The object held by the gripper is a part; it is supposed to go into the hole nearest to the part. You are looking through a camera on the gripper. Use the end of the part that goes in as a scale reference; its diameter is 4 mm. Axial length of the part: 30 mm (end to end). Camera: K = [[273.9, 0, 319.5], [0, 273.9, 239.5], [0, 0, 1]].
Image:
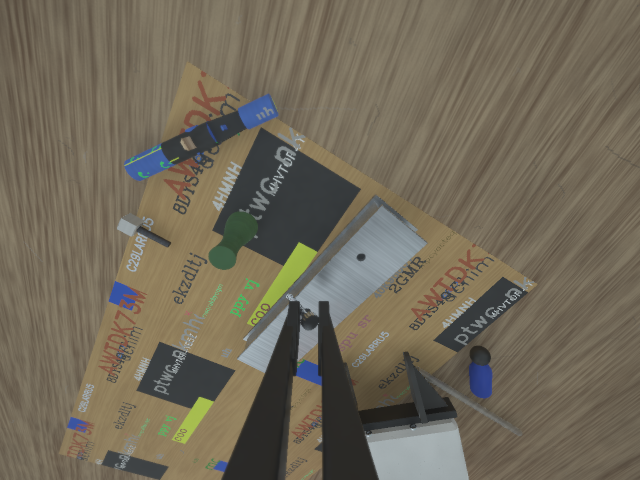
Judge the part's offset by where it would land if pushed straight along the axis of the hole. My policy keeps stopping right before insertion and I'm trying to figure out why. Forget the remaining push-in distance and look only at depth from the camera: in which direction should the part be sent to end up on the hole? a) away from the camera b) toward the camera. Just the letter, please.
a
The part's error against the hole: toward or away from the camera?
Toward
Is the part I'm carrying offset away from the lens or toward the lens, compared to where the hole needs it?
It's offset toward the lens.
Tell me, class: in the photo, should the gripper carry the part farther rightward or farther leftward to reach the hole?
It should carry it farther rightward.
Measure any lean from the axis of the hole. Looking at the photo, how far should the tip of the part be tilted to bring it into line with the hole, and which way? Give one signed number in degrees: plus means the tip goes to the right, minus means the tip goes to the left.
28°
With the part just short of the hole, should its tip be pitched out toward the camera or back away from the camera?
Out toward the camera
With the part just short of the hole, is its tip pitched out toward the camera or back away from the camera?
Back away from the camera
